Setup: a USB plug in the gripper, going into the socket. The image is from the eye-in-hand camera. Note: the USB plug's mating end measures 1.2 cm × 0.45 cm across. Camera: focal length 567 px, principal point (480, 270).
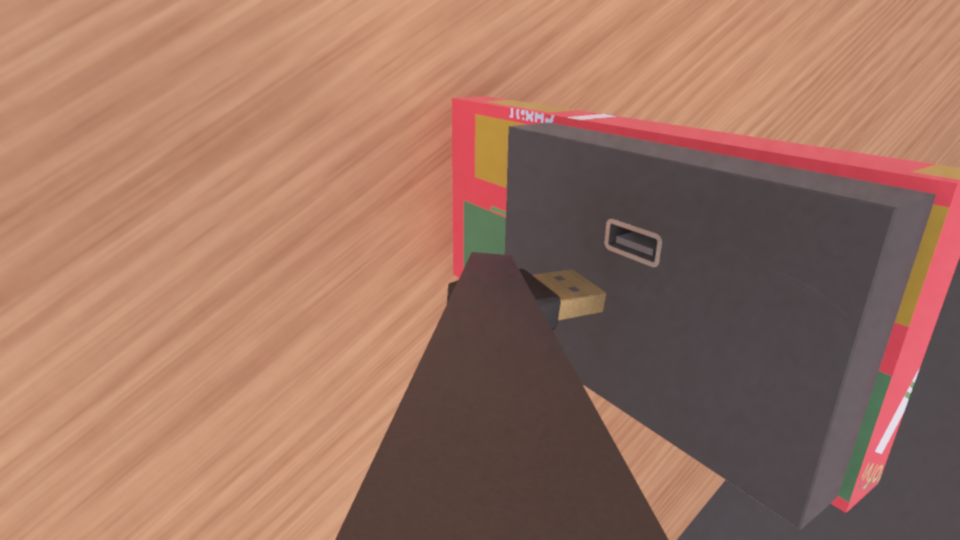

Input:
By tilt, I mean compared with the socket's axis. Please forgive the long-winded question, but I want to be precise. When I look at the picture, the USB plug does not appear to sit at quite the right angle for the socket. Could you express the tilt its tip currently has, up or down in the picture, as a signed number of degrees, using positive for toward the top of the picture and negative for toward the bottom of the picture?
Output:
-6°

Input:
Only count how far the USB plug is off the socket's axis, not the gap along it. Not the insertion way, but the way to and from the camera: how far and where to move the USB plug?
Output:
8.7 mm closer to the camera

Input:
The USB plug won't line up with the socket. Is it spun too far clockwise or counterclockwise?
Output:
It's spun 4° too far clockwise.

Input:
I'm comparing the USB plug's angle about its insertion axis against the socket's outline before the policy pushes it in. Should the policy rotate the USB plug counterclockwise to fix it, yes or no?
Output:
Yes.

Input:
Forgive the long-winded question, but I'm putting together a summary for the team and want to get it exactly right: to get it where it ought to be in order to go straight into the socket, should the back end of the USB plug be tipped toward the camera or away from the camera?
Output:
Toward

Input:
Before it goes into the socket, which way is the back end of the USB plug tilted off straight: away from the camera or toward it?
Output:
The back end is tilted 5° away from the camera.

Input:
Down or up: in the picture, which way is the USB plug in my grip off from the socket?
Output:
down

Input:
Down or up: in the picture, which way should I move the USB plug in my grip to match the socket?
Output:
up
